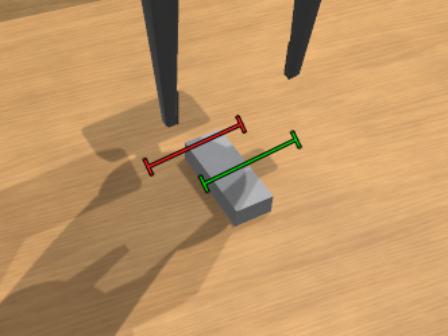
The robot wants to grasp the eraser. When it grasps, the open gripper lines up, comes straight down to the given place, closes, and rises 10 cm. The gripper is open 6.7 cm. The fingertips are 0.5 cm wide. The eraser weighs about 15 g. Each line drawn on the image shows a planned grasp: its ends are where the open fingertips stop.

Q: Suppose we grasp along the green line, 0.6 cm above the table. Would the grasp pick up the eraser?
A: Yes.
